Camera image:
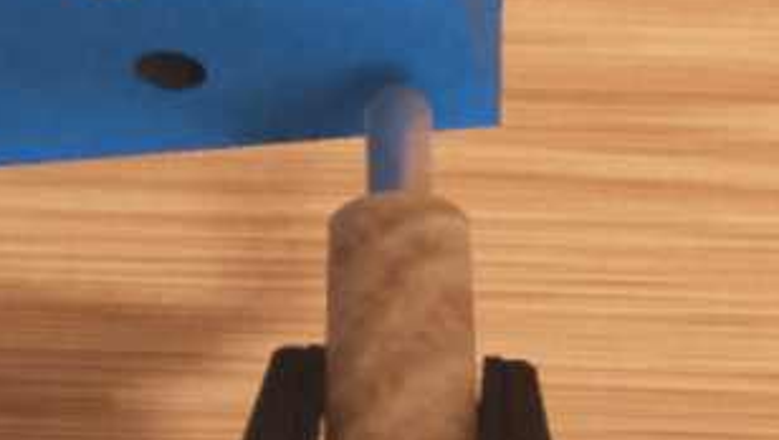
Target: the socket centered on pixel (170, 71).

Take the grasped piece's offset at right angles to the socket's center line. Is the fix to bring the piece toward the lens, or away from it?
Away from the lens, 5 mm.
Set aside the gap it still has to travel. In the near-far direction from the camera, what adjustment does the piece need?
Move it farther from the camera.
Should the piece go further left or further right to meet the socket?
left
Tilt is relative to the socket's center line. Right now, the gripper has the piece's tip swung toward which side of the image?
Left
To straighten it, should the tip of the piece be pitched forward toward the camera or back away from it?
The tip should be pitched forward toward the camera.
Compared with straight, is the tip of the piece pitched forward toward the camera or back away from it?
The tip is pitched back away from the camera.
